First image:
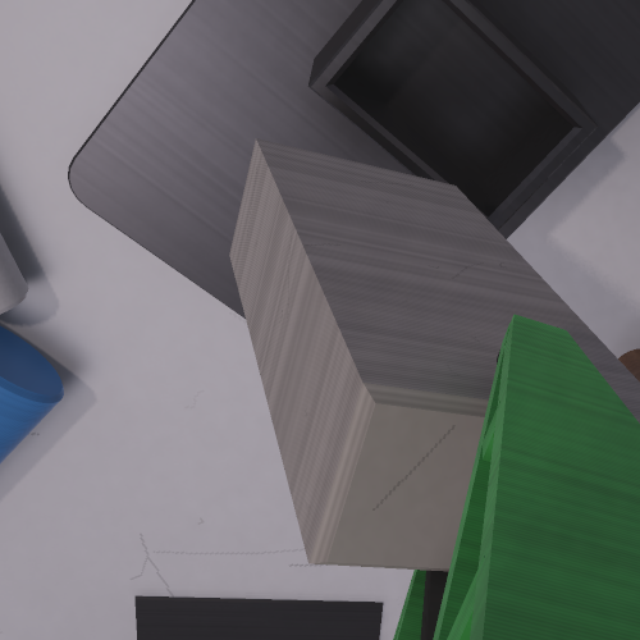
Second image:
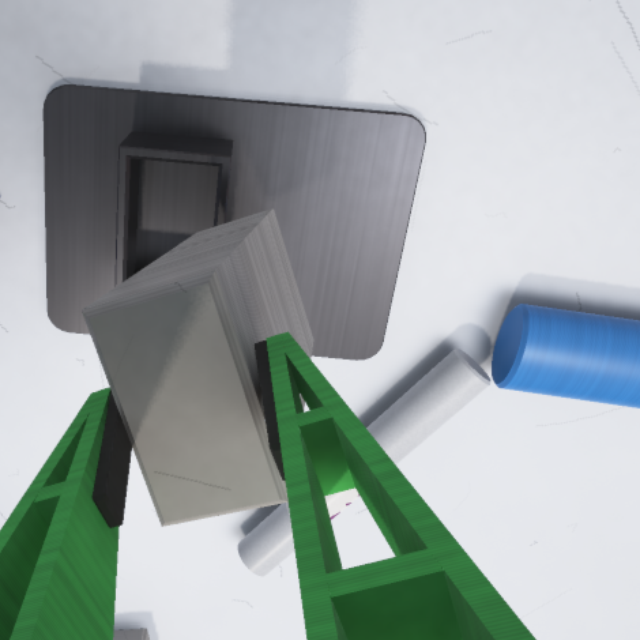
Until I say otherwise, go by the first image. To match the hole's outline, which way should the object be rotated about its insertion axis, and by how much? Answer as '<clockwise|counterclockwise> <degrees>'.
clockwise 24.3

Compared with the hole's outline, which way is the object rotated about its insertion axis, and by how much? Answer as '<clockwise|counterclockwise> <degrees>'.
counterclockwise 24.3

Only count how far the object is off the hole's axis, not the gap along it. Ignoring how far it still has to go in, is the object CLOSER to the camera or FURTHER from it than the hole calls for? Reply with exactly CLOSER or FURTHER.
FURTHER

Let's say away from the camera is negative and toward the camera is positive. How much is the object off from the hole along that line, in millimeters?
-12 mm

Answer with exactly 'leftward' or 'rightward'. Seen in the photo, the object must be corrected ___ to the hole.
rightward

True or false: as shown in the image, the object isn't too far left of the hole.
False

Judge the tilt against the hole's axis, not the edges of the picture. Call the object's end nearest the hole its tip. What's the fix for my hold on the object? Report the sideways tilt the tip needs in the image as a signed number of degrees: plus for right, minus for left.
12.2°

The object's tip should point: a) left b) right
b
